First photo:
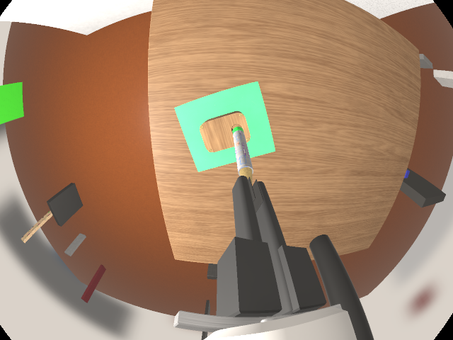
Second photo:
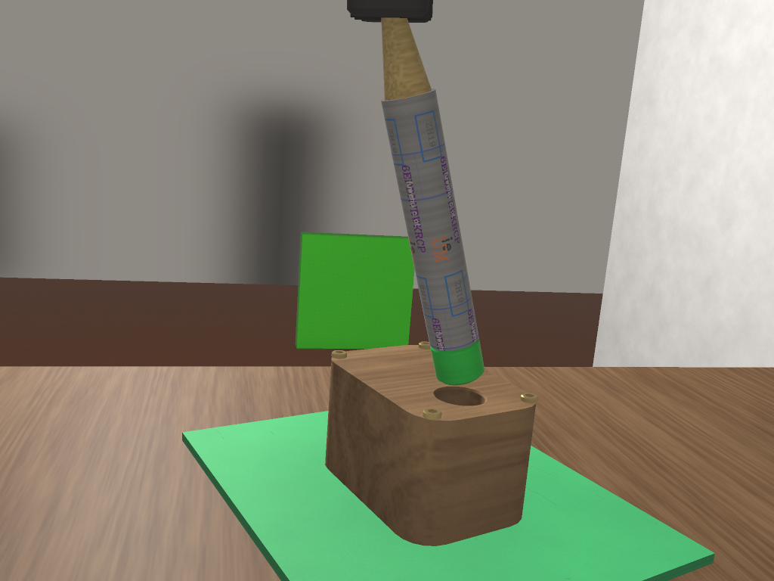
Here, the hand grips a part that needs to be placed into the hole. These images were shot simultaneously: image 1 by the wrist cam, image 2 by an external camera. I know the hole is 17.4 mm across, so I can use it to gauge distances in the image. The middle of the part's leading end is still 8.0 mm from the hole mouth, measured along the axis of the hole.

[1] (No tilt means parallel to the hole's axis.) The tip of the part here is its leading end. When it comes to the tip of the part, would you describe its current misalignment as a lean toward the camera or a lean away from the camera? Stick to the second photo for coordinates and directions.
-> Away
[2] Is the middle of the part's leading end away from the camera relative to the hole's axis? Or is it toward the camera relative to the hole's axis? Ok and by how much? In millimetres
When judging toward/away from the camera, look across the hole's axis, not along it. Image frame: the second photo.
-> 1 mm toward
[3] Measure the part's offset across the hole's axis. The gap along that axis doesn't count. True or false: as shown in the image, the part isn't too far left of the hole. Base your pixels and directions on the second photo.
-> False
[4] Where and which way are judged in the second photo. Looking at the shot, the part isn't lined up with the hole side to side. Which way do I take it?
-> Right
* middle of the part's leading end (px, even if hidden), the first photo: (237, 131)
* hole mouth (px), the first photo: (237, 129)
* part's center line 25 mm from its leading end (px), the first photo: (239, 139)
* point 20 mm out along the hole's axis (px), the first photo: (237, 131)
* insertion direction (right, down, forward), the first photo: [0.05, -0.40, 0.91]
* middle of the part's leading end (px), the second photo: (460, 374)
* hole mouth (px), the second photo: (460, 395)
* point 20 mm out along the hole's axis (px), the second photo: (465, 340)
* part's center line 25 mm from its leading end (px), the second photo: (448, 308)
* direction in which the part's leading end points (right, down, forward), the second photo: [0.20, 0.92, 0.34]
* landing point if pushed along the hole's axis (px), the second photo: (458, 396)
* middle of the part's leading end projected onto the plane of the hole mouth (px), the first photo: (237, 130)
